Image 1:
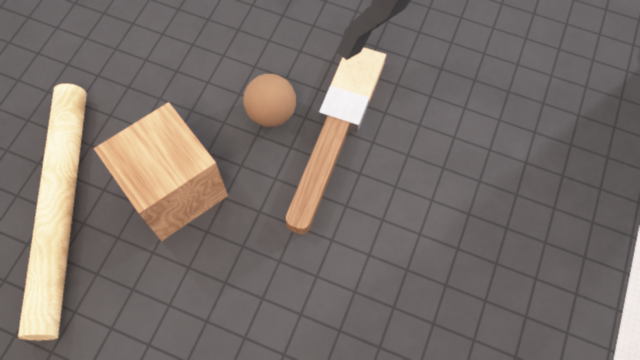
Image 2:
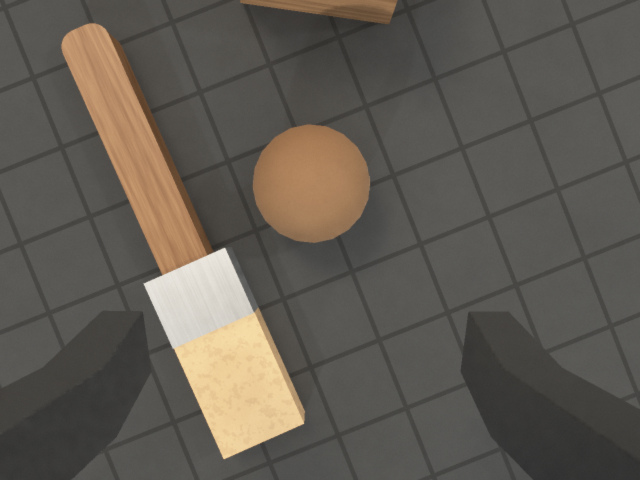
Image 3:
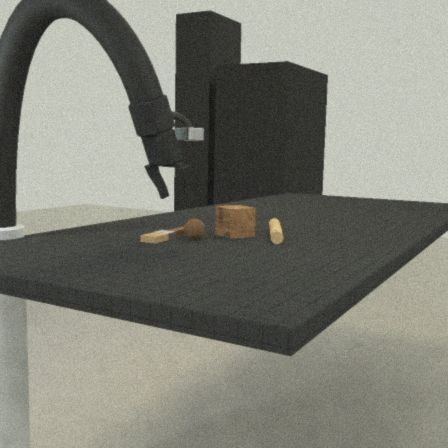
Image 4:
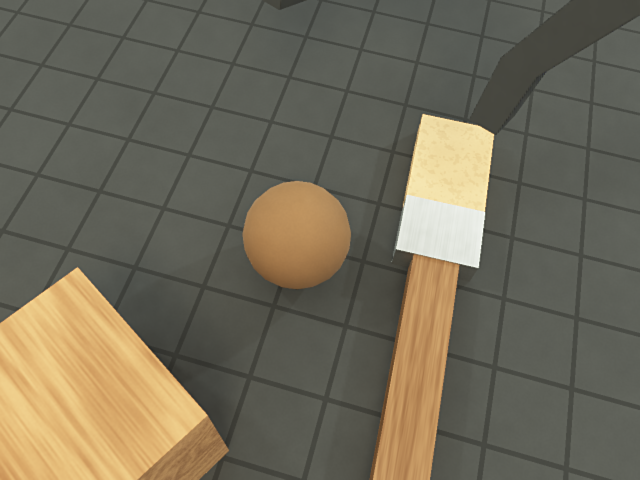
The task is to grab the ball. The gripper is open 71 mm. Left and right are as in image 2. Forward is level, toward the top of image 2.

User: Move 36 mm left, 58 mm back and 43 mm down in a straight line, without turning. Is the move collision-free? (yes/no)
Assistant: yes
